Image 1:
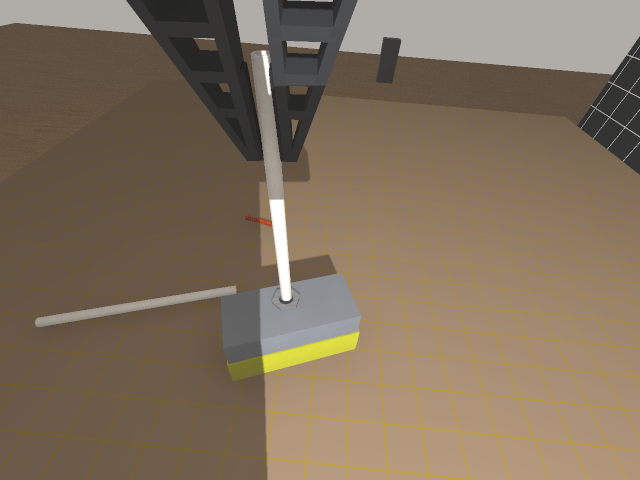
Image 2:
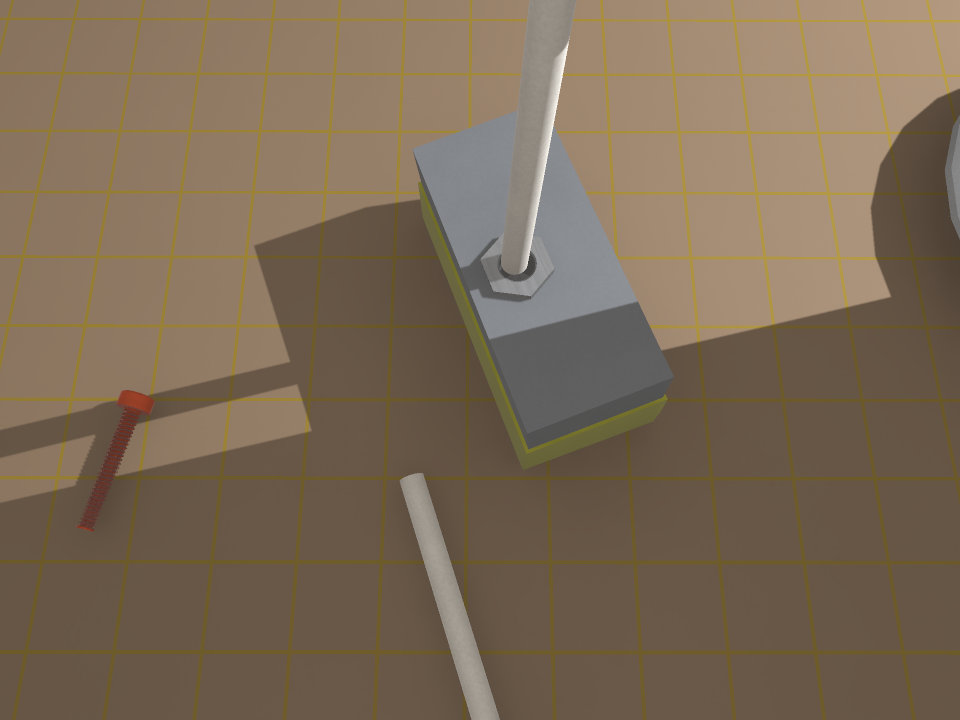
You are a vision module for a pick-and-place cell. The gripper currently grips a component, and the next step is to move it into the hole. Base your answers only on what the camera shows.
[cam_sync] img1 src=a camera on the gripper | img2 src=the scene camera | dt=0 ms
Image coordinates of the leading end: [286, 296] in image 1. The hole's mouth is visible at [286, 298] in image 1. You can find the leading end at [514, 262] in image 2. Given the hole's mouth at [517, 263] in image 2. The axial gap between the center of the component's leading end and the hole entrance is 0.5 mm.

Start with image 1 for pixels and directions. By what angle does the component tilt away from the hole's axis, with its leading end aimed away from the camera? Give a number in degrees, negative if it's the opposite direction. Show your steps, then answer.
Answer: If it were straight, the component would be seen about 38° from end-on
It's seen about 33° from end-on
Its back end leans 38 - 33 = 5° nearer to the camera, so its leading end points further from the camera
Answer: +5
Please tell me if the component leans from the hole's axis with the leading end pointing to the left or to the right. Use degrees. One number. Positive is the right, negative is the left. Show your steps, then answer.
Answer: Leading end at [286, 296]
50 mm back along its center line: [281, 245]
If it were straight, that would be at [282, 239]
The difference has a component of 2.0 px to the left
At about 1.88 px/mm, that's 2.0 / 1.88 = 1.1 mm
Its back end leans asin(1.1 / 50) = 1° that way, so its leading end points to the right
Answer: +1
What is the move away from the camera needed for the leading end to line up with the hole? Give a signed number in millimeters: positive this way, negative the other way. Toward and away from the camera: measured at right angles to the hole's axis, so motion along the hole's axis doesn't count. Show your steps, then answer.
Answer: Image 1: leading end at [286, 296], hole at [286, 298]
Image 2: leading end at [514, 262], hole at [517, 263]
Let g be the gap along the axis, d the offset away from image 1's camera, and s the offset to the right in image 1
s ≈ 0.4 mm
In image 1 it looks 0.8 mm out along the axis: 0.61 g + 0.79 d = 0.8
In image 2 it looks -0.7 mm across the axis (right is positive): -0.99 d - 0.16 s = -0.7
Solving: g = 0.5 mm, d = 0.6 mm
Answer: -0.6
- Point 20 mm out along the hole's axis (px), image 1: [284, 277]
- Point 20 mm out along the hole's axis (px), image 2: [514, 227]
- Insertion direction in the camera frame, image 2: [0.07, 0.31, 0.95]
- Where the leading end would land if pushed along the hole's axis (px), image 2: [514, 263]
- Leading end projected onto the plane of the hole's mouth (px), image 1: [286, 297]
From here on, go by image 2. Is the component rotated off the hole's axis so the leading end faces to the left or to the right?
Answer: Left
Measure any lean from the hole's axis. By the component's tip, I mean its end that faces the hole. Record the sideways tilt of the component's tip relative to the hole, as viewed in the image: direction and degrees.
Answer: Left, 5°
